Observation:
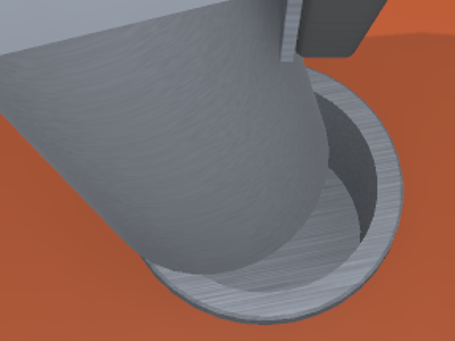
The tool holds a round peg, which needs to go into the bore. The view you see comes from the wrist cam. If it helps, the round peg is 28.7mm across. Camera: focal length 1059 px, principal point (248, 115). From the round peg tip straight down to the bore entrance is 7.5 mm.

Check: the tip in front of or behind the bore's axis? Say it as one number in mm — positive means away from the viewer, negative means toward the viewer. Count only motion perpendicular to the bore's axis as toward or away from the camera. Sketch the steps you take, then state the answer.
Tip at (211, 160), bore at (263, 181)
Gap along the axis ≈ 7.5 mm
Pushed straight in, it lands at (212, 183)
Its miss has a component of 3.9 px toward the viewer
Scale that way ≈ 7.23 px/mm
Offset = 3.9 / 7.23 = 0.5 mm
Final answer: -0.5

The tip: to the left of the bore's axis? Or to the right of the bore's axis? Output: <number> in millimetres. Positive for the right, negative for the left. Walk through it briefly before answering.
Tip at (211, 160), bore at (263, 181)
Gap along the axis ≈ 7.5 mm
Pushed straight in, it lands at (212, 183)
Its miss has a component of 50.9 px to the left
Scale that way ≈ 7.8 px/mm
Offset = 50.9 / 7.8 = 6.5 mm
Final answer: -6.5

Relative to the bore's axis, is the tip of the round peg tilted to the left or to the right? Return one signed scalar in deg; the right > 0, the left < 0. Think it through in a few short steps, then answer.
Tip at (211, 160)
30 mm back along its center line: (141, 42)
If it were straight, that would be at (208, 35)
The difference has a component of 67.1 px to the left
At about 10.38 px/mm, that's 67.1 / 10.38 = 6.5 mm
Its back end leans asin(6.5 / 30) = 13° that way, so its tip points to the right
Final answer: 13
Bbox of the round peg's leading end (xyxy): [99, 56, 328, 273]
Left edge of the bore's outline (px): (148, 177)
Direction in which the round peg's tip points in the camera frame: [0.20, 0.42, 0.89]
